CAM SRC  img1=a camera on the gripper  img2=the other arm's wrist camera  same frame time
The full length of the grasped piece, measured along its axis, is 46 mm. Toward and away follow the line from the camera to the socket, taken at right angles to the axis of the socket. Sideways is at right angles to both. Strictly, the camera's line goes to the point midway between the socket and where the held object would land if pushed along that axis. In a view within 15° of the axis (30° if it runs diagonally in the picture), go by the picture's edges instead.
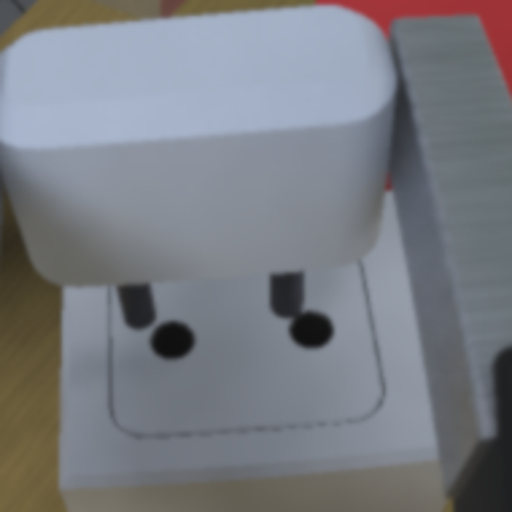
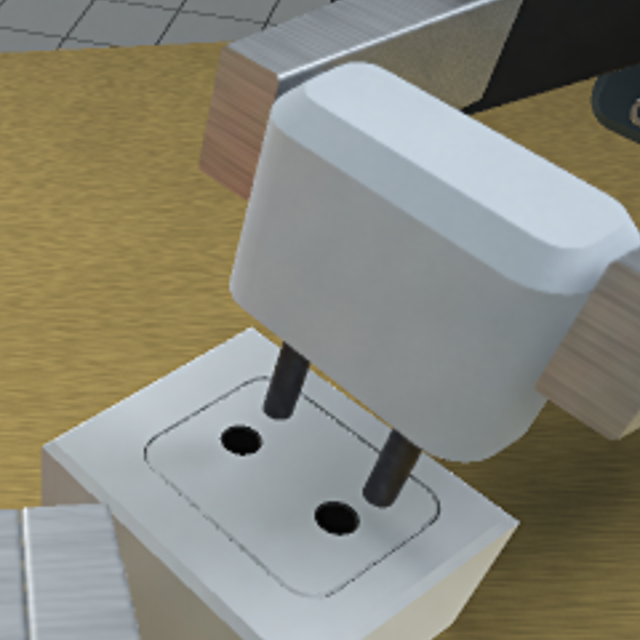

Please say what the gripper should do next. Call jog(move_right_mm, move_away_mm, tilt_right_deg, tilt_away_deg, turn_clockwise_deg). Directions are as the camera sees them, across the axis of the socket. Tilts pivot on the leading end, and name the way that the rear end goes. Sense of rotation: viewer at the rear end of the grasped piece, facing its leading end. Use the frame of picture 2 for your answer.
jog(-3.8, 1.0, -2, 1, -1)
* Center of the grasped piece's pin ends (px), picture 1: (213, 312)
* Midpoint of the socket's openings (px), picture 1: (242, 335)
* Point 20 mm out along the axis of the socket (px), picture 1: (242, 251)
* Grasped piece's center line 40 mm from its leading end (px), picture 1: (190, 99)
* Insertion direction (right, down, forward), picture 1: [0.08, 0.70, 0.71]
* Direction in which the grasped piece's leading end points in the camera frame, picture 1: [0.12, 0.70, 0.71]
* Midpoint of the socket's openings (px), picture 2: (287, 477)
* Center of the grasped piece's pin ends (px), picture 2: (325, 452)
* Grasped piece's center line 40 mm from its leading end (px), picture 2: (431, 201)
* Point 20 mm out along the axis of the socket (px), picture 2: (320, 377)
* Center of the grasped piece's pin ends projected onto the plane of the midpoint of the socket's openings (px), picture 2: (312, 490)
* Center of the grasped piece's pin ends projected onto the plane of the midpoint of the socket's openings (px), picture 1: (214, 343)

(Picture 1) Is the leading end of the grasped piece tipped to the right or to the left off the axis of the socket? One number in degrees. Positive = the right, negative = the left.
2

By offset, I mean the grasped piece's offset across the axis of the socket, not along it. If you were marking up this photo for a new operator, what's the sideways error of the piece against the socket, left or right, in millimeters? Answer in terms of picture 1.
Left, 3.8 mm

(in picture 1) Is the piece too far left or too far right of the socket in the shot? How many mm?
Left, 3.8 mm
